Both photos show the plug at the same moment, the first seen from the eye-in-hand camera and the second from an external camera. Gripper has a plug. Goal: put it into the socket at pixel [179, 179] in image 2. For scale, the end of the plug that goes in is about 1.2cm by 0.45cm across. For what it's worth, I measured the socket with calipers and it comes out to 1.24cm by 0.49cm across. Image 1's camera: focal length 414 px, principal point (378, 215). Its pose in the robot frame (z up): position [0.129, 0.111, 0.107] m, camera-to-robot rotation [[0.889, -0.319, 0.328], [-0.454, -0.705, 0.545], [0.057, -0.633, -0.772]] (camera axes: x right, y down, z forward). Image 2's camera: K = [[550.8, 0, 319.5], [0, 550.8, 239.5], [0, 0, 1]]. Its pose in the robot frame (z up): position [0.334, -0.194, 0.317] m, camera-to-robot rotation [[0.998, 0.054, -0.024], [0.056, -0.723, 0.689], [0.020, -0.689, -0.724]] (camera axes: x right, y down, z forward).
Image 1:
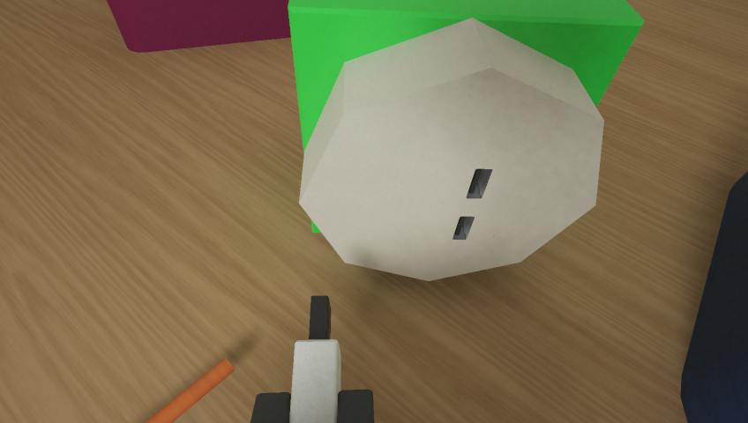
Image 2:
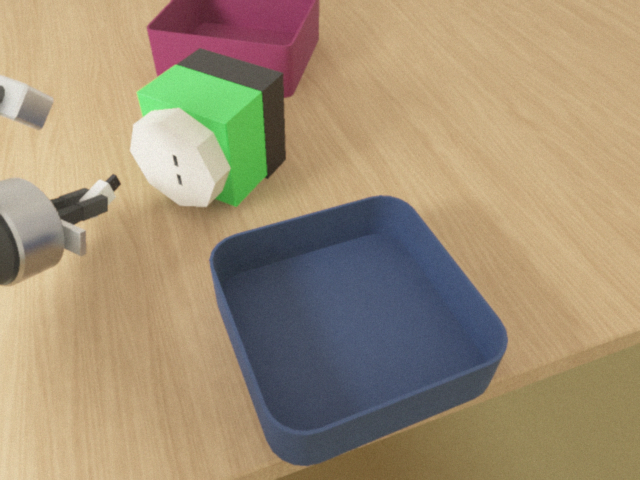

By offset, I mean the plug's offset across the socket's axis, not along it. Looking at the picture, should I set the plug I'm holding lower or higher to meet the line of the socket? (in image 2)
lower
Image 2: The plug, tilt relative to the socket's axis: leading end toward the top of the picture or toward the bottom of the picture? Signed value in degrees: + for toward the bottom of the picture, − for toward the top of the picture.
-6
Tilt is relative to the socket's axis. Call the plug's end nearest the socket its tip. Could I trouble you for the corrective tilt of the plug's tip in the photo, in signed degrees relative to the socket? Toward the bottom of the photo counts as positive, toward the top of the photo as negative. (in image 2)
+6°
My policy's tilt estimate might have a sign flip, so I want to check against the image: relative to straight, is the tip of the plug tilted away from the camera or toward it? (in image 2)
The tip is tilted toward the camera.
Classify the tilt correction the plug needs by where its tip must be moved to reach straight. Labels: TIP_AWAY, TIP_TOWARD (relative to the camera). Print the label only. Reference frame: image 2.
TIP_AWAY
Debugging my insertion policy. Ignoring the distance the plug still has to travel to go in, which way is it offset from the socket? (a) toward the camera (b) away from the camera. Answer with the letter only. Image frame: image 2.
b
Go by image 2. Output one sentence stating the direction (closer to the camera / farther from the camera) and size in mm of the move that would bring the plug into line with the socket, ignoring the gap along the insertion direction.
Move it 28.4 mm closer to the camera.
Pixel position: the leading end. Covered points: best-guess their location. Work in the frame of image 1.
(321, 302)
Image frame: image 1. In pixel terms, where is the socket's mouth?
(463, 228)
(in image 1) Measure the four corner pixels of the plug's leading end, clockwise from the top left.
(310, 295), (328, 295), (331, 309), (315, 309)
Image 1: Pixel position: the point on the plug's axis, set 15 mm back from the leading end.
(319, 360)
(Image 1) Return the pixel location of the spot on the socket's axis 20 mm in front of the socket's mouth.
(474, 281)
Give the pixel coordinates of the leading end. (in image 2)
(117, 178)
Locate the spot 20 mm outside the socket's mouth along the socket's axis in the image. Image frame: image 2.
(164, 193)
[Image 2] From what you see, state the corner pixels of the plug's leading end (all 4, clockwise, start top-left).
(112, 173), (116, 174), (121, 184), (117, 182)
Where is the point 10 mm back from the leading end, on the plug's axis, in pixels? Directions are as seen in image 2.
(109, 186)
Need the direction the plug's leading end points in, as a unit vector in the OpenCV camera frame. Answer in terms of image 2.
[0.47, -0.73, 0.50]
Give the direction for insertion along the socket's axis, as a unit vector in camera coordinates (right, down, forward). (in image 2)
[0.47, -0.63, 0.62]
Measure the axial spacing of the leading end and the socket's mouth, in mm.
28.1
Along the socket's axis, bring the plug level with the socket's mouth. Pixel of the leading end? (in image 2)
(138, 161)
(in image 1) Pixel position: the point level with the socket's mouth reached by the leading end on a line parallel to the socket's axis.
(325, 221)
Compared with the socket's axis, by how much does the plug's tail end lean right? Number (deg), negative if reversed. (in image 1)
-1
